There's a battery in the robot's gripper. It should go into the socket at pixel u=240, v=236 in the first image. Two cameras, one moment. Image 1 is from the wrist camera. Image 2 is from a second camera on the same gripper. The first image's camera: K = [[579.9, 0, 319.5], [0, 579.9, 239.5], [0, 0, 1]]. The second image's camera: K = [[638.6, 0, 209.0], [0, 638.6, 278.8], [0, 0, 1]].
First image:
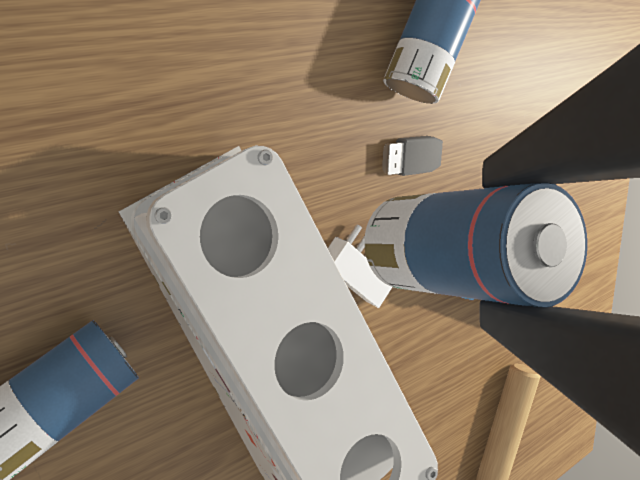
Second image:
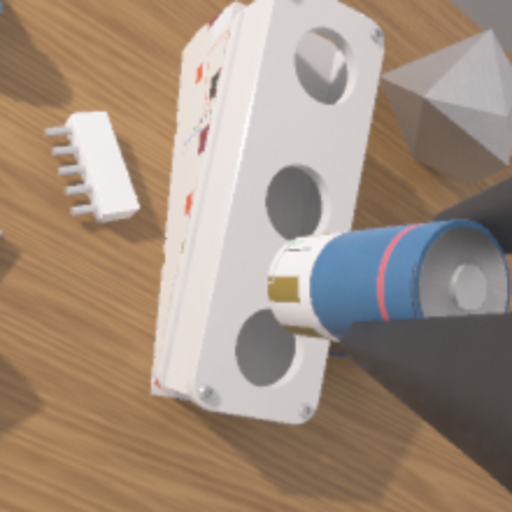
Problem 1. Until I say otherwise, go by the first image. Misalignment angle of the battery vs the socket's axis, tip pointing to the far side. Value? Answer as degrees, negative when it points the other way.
0

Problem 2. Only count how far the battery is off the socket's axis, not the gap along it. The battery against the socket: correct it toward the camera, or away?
toward the camera

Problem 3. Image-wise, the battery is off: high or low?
Low
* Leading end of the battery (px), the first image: [402, 242]
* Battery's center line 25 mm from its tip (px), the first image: [463, 243]
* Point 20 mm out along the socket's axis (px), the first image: [263, 236]
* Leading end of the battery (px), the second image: [309, 286]
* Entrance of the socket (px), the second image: [270, 348]
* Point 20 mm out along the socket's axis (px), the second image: [304, 354]
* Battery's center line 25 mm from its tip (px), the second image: [375, 287]
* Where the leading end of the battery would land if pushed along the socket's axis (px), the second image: [218, 285]
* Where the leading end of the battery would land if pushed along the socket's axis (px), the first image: [317, 240]

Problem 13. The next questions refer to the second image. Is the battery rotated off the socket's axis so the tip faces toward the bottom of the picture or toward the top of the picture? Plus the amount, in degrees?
0°
